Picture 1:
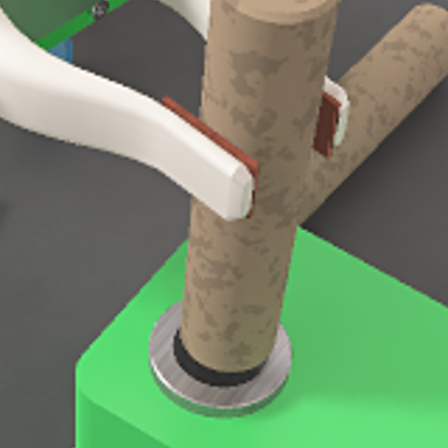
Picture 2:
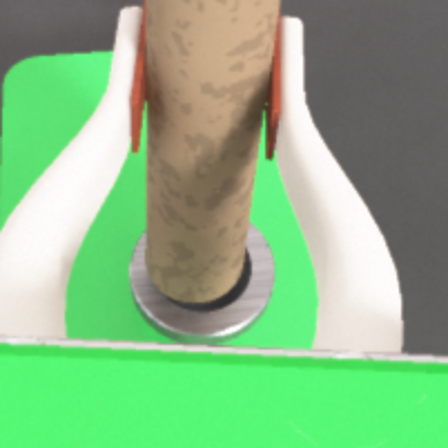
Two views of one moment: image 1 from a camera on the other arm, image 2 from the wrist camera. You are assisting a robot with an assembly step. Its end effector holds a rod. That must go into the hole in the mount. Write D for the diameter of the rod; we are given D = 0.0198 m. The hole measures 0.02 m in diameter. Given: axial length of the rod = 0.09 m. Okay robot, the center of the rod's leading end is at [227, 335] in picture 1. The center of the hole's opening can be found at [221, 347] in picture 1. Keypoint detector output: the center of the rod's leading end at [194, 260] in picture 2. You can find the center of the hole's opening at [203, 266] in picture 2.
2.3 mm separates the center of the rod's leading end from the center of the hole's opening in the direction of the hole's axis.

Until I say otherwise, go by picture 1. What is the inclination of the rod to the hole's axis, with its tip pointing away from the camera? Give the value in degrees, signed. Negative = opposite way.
0
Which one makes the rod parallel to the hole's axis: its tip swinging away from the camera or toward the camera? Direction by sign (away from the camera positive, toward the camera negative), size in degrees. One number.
0
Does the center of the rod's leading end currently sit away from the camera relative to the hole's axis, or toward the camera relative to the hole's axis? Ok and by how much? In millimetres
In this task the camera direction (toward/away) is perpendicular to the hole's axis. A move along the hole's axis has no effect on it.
away, 2 mm
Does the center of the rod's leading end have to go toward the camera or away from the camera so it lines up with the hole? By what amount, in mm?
toward, 2 mm
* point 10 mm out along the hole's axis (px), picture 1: [225, 317]
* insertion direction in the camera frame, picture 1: [-0.10, 0.51, 0.86]
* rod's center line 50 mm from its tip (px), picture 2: [206, 99]
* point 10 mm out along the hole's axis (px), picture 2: [205, 239]
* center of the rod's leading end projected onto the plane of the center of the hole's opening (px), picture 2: [194, 265]
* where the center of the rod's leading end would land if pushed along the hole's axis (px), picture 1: [227, 342]
